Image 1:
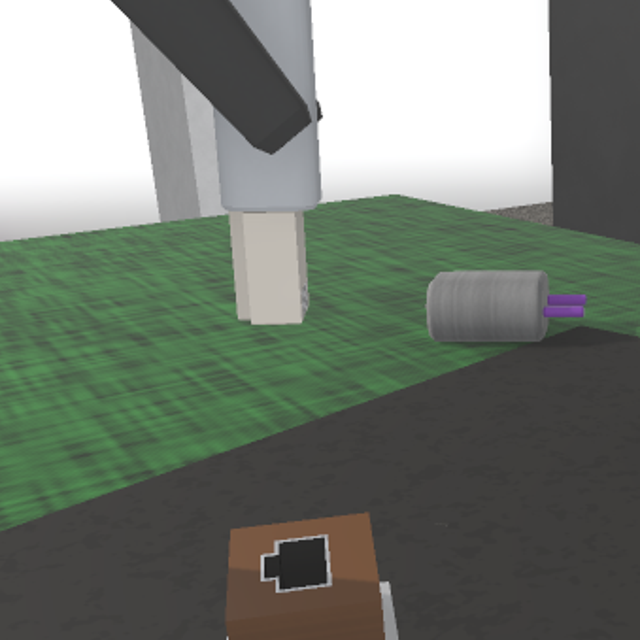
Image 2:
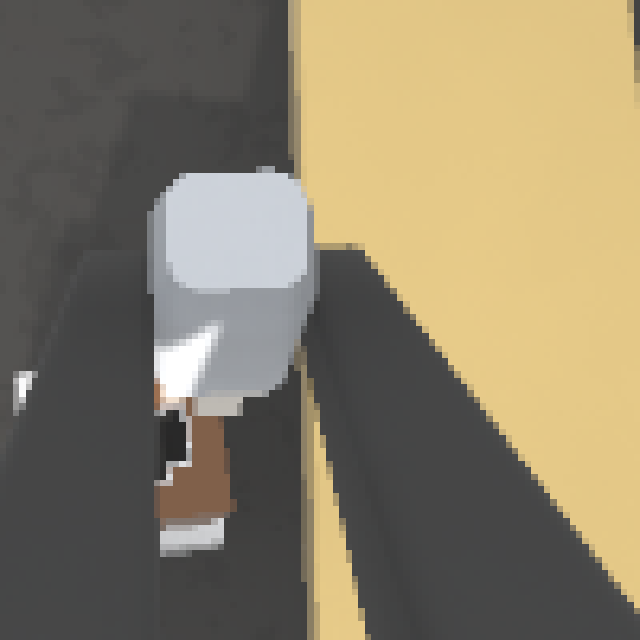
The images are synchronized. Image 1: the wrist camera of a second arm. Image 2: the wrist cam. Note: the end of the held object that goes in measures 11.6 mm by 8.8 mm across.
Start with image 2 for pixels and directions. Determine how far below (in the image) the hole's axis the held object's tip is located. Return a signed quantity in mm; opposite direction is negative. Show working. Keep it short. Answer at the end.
Tip at (214, 369), hole at (142, 439)
Gap along the axis ≈ 42.9 mm
Pushed straight in, it lands at (144, 429)
Its miss has a component of 10.3 px toward the top of the picture
Scale that way ≈ 7.06 px/mm
Offset = 10.3 / 7.06 = 1.5 mm
Answer: -1.5

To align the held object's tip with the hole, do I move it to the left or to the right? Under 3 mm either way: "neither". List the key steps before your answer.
Tip at (214, 369), hole at (142, 439)
Gap along the axis ≈ 42.9 mm
Pushed straight in, it lands at (144, 429)
Its miss has a component of 2.0 px to the right
Scale that way ≈ 6.98 px/mm
Offset = 2.0 / 6.98 = 0.3 mm
Answer: neither

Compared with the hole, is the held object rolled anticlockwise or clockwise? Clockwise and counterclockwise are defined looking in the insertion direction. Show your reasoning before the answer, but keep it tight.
Across its tip, its midline runs from (163, 370) to (265, 368)
Matched to the hole, that would run from (164, 375) to (264, 363)
So it's rolled about 6° clockwise
Answer: Clockwise

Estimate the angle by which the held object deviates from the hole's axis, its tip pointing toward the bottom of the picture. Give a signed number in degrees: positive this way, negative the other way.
1

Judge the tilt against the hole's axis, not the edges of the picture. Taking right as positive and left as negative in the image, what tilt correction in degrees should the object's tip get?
-11°

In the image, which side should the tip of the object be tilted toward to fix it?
Left

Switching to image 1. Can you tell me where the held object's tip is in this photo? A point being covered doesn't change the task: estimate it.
(281, 315)

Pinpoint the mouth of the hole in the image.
(302, 562)

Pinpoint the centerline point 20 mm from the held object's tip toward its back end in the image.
(270, 167)

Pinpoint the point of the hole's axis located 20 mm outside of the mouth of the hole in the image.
(288, 455)

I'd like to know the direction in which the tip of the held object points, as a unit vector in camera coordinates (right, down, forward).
[0.00, 0.95, 0.30]

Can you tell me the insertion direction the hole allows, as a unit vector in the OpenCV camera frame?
[-0.01, 0.88, 0.48]

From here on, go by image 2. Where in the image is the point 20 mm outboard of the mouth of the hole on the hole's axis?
(171, 415)

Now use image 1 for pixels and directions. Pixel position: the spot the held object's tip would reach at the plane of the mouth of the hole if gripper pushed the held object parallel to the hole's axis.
(311, 563)
